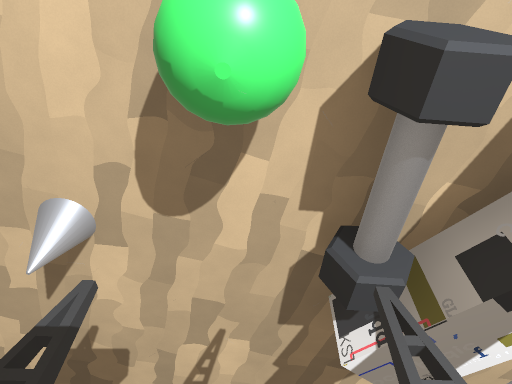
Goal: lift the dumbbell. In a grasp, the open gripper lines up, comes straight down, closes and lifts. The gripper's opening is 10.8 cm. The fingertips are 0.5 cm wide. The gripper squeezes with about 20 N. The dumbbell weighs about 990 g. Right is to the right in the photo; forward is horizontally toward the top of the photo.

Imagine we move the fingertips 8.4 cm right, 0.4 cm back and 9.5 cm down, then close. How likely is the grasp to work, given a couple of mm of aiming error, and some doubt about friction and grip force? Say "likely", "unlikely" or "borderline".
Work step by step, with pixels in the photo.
Open fingertips: (294, 167) and (468, 170)
Their height above the table: 0.6 cm
Way in: clear.
The fingers overlap it by 3.2 cm from their tips.
Width at the pads: 2.3 cm
Once gripped, the pads press on it head-on.
Weight: about 990 g
Center of mass: (395, 188), 0.1 cm horizontally from the middle of where it's gripped
The pads can hold that.
Answer: likely
